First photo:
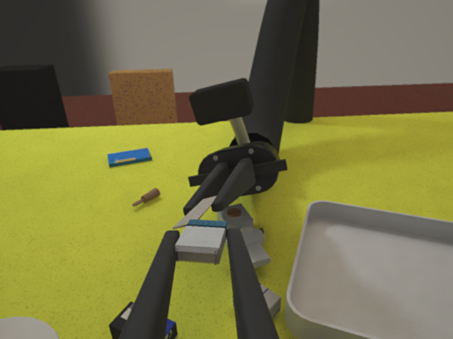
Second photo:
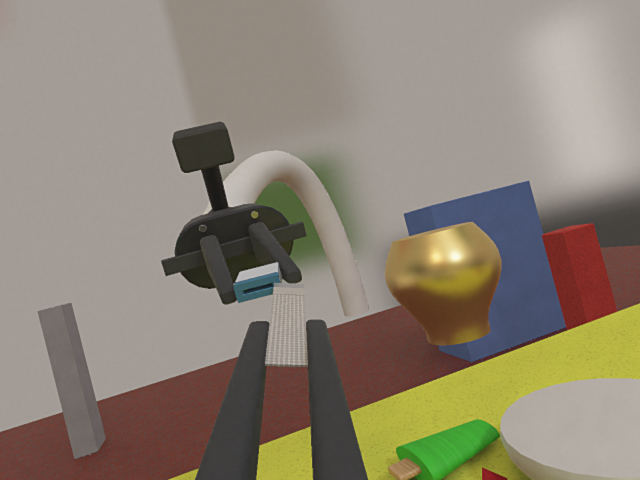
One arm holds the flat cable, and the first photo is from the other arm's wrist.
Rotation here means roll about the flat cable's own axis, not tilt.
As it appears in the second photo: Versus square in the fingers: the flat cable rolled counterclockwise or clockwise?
clockwise
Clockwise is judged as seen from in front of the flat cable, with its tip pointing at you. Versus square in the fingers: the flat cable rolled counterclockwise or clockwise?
counterclockwise
